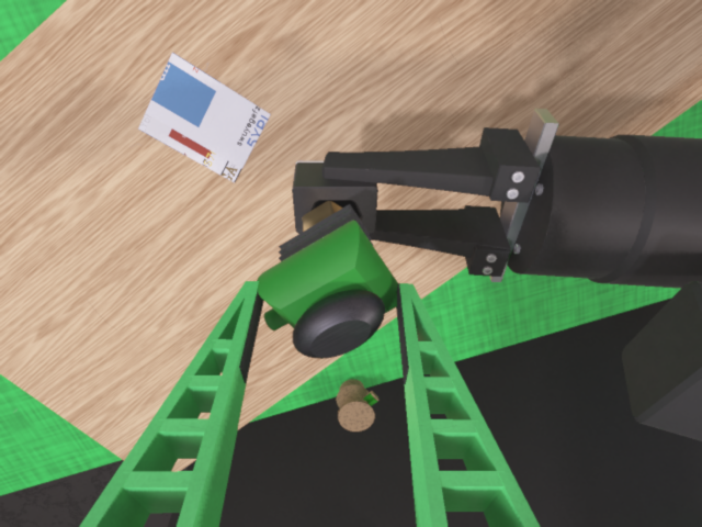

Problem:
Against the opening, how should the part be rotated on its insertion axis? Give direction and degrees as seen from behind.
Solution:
Clockwise 30.8°

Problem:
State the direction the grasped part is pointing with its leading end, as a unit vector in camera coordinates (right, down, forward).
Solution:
[-0.16, -0.59, 0.79]

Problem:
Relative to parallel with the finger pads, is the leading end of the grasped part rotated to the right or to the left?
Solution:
Left

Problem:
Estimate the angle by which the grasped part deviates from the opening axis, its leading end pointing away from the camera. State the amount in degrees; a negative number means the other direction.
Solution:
5.2

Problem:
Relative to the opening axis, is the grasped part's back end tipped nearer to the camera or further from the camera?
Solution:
Nearer

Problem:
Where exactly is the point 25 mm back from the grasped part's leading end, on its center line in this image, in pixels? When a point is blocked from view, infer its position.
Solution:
(325, 243)

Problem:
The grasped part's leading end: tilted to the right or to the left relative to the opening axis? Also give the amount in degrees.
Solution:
Left, 5.5°

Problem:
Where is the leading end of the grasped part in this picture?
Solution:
(320, 214)

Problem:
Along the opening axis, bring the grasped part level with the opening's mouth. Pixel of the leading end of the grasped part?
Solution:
(320, 212)

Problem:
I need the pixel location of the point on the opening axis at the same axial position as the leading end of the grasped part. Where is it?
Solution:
(335, 213)

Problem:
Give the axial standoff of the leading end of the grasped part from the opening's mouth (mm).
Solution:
1 mm

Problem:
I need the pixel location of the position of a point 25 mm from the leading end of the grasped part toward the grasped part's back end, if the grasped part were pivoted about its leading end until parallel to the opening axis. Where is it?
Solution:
(319, 247)

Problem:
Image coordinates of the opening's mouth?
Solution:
(335, 211)

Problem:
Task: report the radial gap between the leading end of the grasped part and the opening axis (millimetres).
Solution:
7 mm
